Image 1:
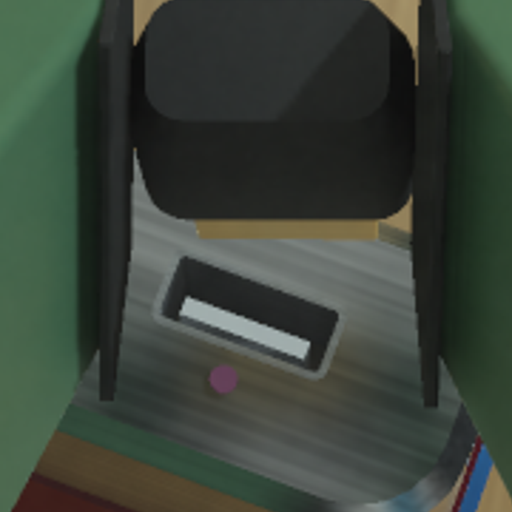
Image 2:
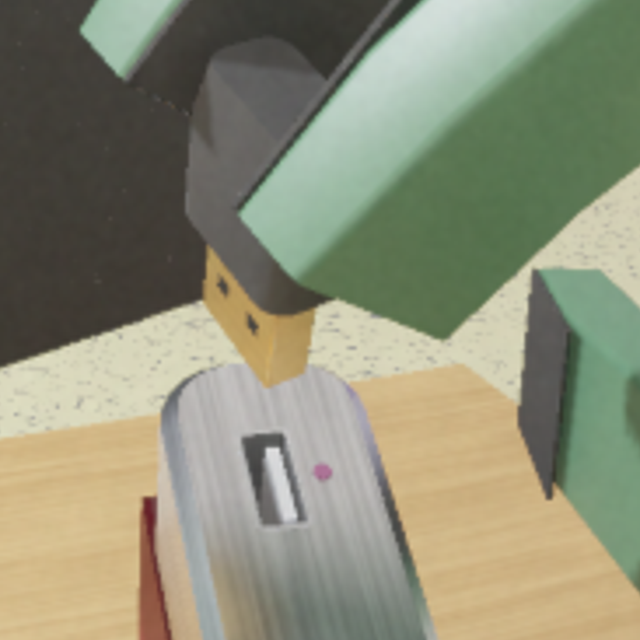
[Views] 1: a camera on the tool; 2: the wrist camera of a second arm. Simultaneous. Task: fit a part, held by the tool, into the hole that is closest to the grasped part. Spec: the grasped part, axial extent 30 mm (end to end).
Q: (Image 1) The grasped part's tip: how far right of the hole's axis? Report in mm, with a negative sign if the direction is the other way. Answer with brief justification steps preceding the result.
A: Tip at (288, 207), hole at (249, 313)
Gap along the axis ≈ 19.4 mm
Pushed straight in, it lands at (285, 281)
Its miss has a component of 36.7 px right
Scale that way ≈ 13.82 px/mm
Offset = 36.7 / 13.82 = 2.7 mm
So: 2.7

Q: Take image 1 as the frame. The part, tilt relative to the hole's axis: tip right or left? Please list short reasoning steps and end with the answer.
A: Tip at (288, 207)
20 mm back along its center line: (274, 112)
If it were straight, that would be at (291, 117)
The difference has a component of 17.1 px left
At about 16.58 px/mm, that's 17.1 / 16.58 = 1.0 mm
Its rear end leans asin(1.0 / 20) = 3° that way, so its tip points right
So: Right

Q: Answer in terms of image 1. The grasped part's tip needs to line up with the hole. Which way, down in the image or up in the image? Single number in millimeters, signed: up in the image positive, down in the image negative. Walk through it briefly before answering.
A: Tip at (288, 207), hole at (249, 313)
Gap along the axis ≈ 19.4 mm
Pushed straight in, it lands at (285, 281)
Its miss has a component of 32.6 px up in the image
Scale that way ≈ 13.45 px/mm
Offset = 32.6 / 13.45 = 2.4 mm
So: -2.4

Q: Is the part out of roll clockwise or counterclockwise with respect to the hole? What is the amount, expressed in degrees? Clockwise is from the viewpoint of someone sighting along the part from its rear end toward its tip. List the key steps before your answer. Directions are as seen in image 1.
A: Across its tip, its midline runs from (198, 207) to (378, 208)
Matched to the hole, that would run from (204, 178) to (373, 237)
So it's rolled about 20° counterclockwise
So: 20 degrees counterclockwise

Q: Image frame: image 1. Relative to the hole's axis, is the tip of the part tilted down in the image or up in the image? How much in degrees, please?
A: 1 degree down
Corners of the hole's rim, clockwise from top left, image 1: (181, 254), (340, 312), (317, 374), (157, 314)
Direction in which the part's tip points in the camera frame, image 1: [0.06, 0.34, 0.94]
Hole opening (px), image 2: (273, 478)
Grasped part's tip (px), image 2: (253, 338)
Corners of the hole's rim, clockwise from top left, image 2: (239, 436), (284, 431), (308, 522), (262, 527)
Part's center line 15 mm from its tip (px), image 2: (268, 224)
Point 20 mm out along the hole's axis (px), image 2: (290, 343)
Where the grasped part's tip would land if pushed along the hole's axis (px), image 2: (240, 469)
